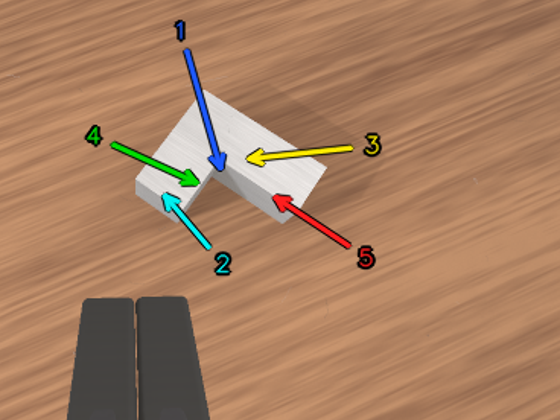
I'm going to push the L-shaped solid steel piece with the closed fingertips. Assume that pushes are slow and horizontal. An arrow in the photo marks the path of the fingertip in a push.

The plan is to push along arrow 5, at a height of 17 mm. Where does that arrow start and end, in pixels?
From (348, 245) to (276, 197)

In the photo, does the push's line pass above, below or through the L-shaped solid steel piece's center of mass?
Through it

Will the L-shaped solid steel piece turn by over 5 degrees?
No
